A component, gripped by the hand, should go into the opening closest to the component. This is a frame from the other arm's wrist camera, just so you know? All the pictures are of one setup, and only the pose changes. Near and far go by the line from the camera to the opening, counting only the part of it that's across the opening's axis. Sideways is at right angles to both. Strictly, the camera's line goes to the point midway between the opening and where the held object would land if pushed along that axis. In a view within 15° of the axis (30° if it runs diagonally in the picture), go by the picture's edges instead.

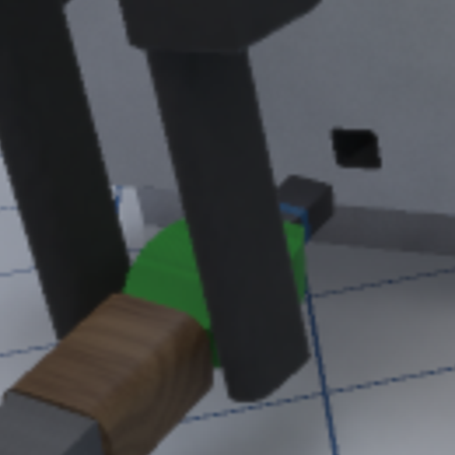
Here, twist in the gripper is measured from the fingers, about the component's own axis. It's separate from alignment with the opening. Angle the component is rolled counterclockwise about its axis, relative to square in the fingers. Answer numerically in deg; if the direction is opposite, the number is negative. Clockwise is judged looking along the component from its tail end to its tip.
-12
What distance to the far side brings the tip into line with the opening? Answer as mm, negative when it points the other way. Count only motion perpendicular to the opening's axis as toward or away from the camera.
-1
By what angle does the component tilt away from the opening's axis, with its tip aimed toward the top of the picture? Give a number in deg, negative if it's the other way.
5
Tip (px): (312, 194)

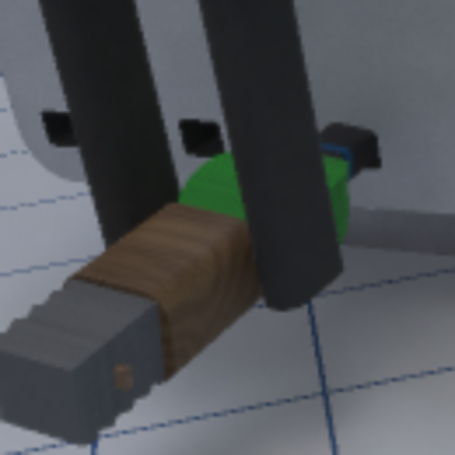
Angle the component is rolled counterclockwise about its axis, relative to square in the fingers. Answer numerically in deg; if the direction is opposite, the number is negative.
-10
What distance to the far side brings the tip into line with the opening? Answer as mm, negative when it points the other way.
1
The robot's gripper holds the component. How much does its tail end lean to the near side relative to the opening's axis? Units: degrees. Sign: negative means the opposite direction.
2
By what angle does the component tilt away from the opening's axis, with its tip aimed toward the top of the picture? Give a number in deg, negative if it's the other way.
2
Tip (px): (353, 141)

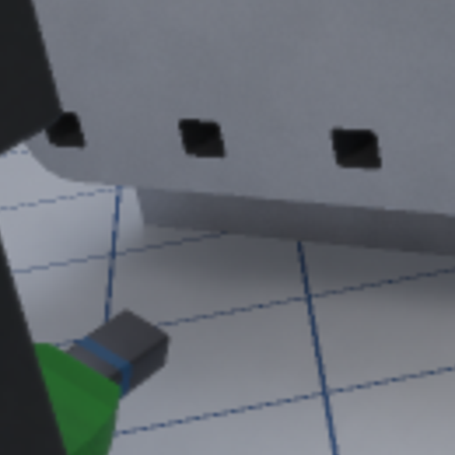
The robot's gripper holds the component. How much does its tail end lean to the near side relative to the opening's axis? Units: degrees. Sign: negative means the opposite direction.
-2
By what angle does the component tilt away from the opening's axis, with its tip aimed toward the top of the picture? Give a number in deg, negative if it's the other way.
-1
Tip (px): (145, 337)

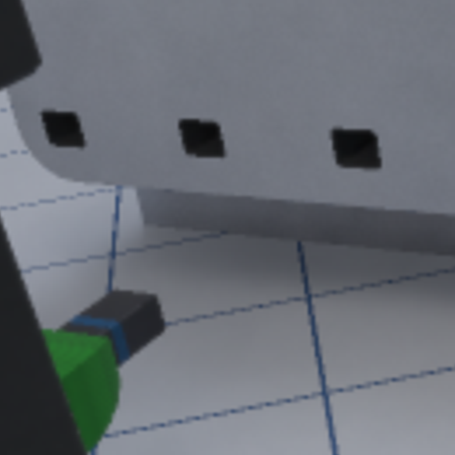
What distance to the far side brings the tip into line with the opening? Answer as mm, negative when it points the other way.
-1
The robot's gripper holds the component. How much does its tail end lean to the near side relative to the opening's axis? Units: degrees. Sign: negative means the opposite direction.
0
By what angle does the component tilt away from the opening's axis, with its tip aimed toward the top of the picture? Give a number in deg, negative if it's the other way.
0
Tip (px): (140, 309)
